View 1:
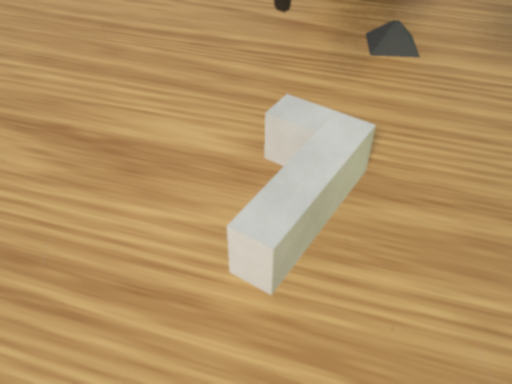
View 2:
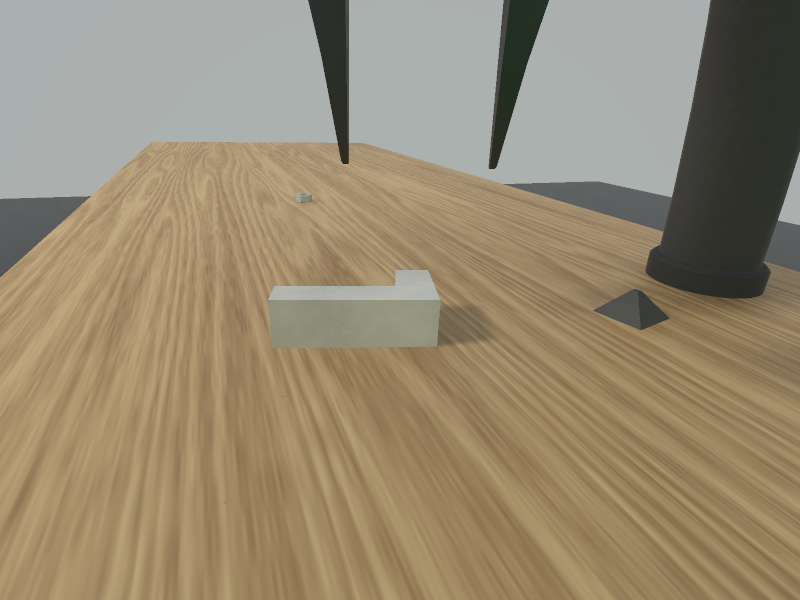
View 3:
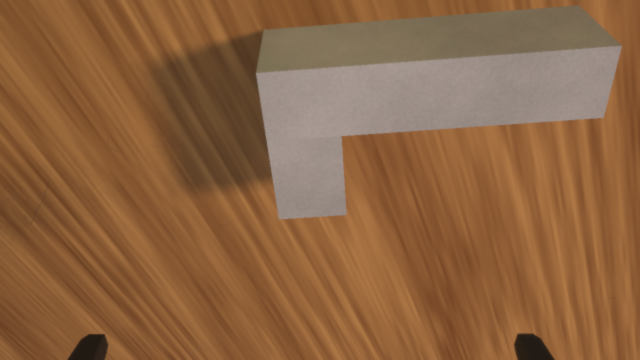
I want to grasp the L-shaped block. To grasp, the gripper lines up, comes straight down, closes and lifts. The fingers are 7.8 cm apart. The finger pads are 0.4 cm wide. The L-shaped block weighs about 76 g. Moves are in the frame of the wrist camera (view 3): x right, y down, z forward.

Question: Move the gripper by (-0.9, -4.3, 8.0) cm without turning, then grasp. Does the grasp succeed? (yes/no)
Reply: yes

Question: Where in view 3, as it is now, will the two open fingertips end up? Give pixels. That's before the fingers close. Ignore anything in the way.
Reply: (169, 140) and (405, 141)

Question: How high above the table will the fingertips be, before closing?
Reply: 1.2 cm

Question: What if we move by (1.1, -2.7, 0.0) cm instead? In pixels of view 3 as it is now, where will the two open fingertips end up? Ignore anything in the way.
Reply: (165, 199) and (574, 199)

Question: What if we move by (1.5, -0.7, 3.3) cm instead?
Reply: (218, 273) and (532, 273)

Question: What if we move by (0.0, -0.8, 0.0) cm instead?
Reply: (106, 298) and (515, 298)

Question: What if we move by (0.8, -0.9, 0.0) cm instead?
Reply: (150, 294) and (559, 294)
